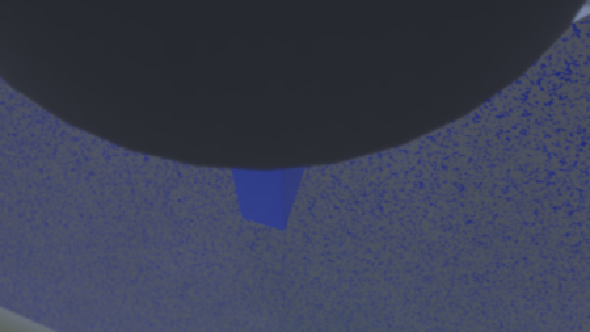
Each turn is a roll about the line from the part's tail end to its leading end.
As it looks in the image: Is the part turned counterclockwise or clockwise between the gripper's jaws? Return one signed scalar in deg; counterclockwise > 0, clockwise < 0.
-18
